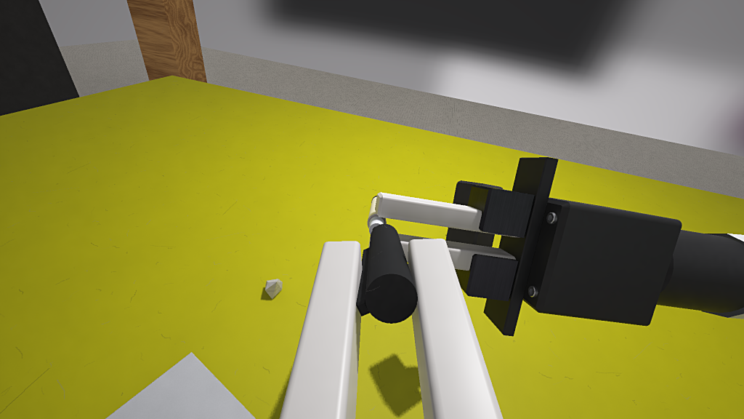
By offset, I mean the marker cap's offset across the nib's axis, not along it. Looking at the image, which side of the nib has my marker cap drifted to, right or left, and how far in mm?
Right, 3.2 mm
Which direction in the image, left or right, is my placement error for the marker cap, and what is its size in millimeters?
Right, 3.2 mm
